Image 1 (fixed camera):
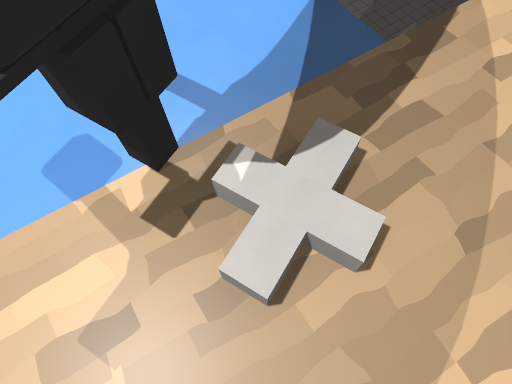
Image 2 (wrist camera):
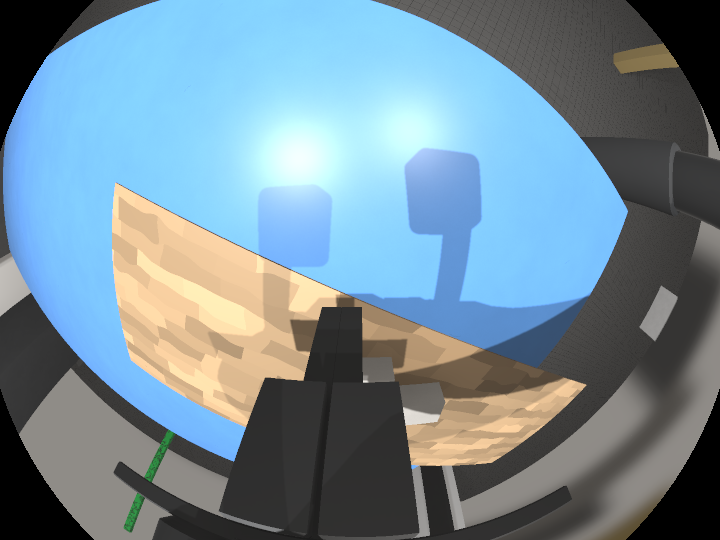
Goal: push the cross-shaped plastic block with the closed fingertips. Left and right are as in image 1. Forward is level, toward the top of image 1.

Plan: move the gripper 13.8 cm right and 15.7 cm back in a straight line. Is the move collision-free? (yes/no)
no
